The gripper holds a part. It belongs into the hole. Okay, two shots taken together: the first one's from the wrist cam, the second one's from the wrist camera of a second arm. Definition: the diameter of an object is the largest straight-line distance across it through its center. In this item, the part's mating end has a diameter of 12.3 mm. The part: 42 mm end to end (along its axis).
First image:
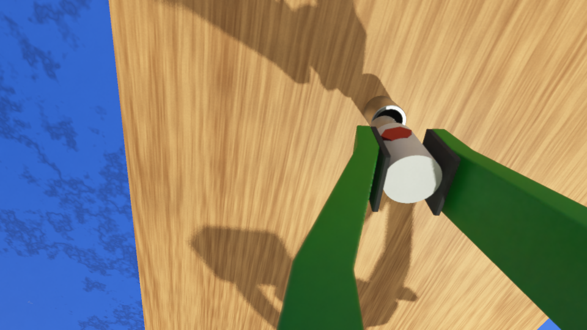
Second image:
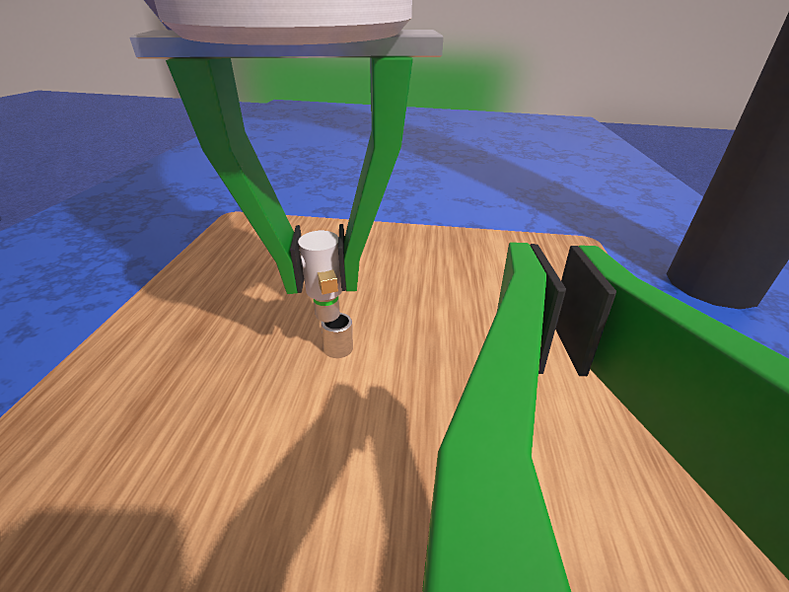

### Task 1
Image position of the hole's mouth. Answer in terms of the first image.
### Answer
x=388, y=122

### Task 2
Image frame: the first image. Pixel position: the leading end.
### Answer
x=382, y=128

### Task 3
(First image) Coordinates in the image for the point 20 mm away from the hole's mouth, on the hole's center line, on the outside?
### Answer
x=402, y=138

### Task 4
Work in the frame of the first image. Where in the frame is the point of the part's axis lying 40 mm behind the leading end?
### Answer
x=409, y=176

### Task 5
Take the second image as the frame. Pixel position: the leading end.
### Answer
x=327, y=314

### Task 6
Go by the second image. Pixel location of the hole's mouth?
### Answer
x=336, y=321

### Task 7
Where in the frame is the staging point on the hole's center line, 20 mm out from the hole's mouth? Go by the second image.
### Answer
x=334, y=288

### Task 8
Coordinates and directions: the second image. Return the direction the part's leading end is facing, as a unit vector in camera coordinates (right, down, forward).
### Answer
[0.00, 0.78, 0.62]

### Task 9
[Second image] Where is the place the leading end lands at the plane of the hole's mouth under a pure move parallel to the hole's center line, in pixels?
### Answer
x=328, y=323

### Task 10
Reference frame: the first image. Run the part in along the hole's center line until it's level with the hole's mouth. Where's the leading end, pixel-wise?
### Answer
x=379, y=124

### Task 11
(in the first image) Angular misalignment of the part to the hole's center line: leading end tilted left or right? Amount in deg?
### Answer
right, 2°

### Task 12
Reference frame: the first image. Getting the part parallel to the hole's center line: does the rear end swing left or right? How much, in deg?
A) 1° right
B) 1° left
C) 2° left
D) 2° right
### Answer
D

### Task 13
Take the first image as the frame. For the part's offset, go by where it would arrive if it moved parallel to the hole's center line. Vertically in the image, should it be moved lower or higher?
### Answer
Higher

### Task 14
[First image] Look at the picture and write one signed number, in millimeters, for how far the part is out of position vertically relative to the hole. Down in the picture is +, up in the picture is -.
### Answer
+1 mm

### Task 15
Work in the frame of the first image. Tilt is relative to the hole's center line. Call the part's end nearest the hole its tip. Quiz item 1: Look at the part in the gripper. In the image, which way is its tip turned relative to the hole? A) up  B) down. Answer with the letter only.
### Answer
A

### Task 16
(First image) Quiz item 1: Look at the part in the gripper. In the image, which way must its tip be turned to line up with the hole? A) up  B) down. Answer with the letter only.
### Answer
B
